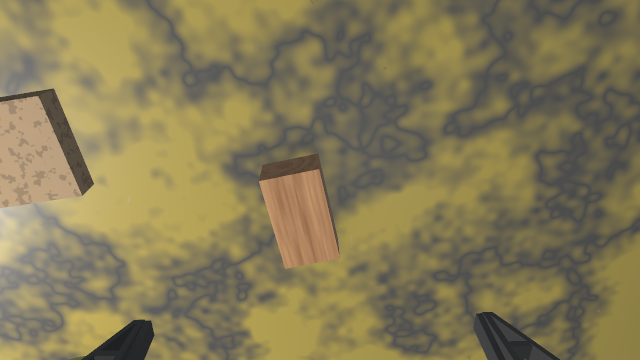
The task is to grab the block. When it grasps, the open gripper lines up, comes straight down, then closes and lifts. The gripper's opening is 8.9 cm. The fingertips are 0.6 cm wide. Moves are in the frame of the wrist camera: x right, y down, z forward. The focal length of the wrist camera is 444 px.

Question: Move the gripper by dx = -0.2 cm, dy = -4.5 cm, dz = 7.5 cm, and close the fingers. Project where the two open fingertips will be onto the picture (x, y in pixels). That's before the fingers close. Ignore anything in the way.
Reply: (212, 170) and (412, 167)

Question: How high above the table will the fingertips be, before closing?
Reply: 0.7 cm

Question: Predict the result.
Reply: It's held firmly, and lifts cleanly.
